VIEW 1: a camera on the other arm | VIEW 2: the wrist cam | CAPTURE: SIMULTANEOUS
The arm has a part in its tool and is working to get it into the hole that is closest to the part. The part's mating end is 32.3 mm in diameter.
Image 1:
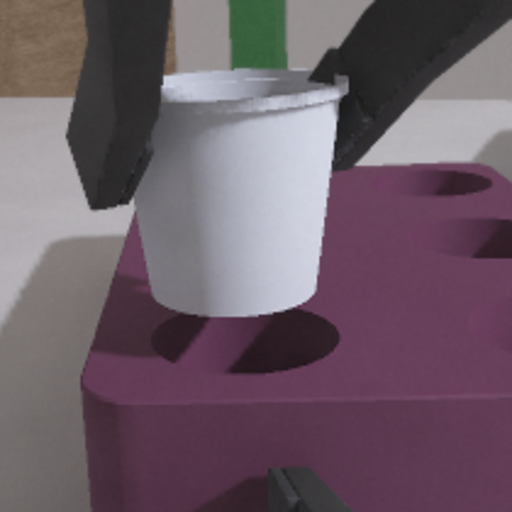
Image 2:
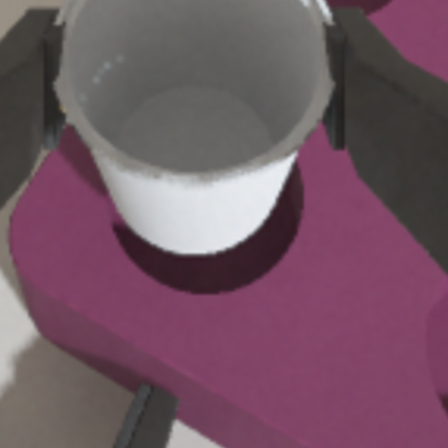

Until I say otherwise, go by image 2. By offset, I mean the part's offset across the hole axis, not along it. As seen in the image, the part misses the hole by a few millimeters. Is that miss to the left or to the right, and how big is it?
To the left, 2.1 mm
